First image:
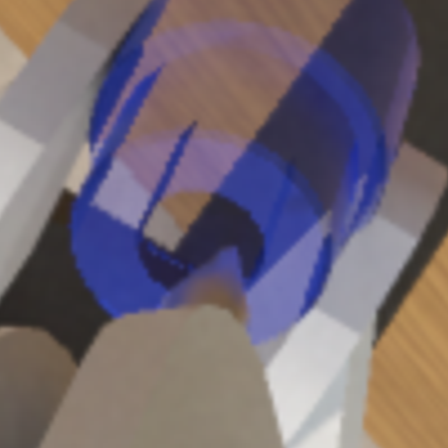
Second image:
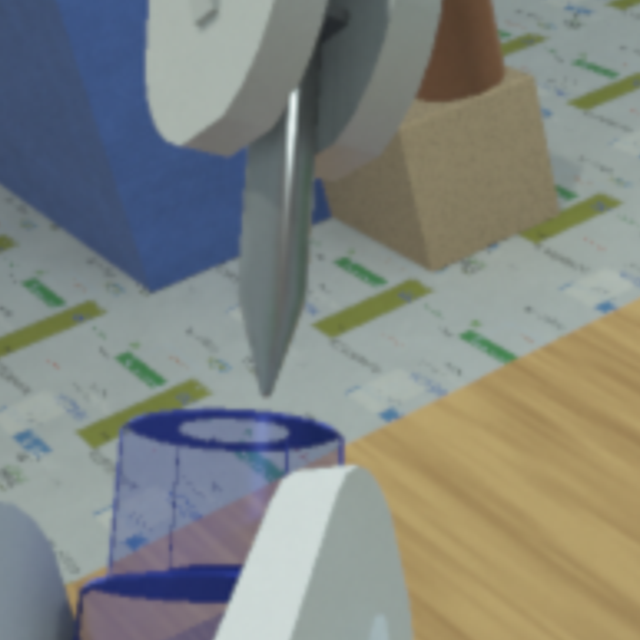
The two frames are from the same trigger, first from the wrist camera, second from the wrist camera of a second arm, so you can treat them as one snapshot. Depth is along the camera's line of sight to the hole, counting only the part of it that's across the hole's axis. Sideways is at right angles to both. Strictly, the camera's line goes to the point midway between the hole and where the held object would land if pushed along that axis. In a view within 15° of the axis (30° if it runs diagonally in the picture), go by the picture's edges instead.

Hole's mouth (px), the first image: (200, 246)
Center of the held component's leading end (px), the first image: (230, 250)
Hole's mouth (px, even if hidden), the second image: (234, 431)
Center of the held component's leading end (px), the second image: (265, 395)
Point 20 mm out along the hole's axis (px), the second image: (255, 133)
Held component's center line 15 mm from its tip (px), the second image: (280, 177)
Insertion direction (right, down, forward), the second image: [0.02, 0.96, -0.28]
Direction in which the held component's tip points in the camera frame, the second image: [0.02, 0.96, -0.28]
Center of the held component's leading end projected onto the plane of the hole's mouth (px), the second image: (263, 438)
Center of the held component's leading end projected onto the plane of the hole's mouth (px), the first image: (241, 223)
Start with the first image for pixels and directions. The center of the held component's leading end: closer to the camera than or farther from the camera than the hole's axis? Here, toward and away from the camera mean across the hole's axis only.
Closer
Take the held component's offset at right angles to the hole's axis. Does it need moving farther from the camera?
Yes.
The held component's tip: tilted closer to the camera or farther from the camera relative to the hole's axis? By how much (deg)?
0°
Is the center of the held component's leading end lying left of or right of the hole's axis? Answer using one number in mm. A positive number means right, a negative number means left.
1
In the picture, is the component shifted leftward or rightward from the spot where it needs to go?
It's shifted rightward.
